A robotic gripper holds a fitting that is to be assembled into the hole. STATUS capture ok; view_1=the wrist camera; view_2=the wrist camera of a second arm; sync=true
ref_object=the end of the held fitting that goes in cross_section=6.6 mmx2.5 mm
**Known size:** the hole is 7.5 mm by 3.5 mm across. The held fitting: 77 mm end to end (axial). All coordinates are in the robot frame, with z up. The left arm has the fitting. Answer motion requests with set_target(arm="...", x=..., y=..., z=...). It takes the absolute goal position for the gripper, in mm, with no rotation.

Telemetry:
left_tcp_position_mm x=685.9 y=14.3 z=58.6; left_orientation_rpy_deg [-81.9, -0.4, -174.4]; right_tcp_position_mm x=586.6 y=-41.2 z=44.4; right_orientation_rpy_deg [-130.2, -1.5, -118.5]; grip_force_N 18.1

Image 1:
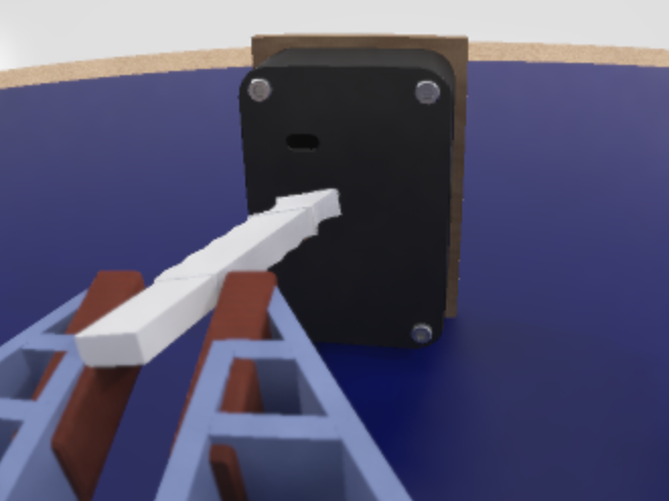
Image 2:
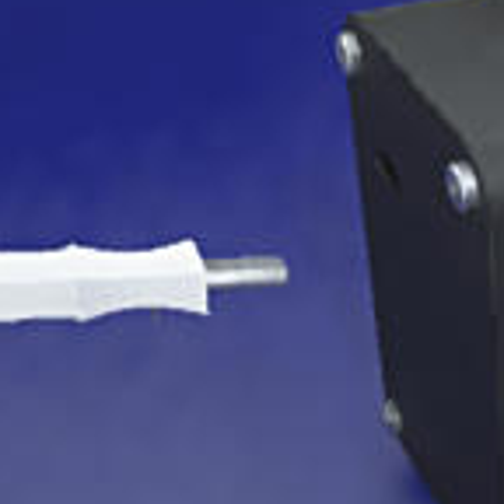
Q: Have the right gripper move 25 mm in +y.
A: set_target(arm="right", x=586.6, y=-16.2, z=44.4)
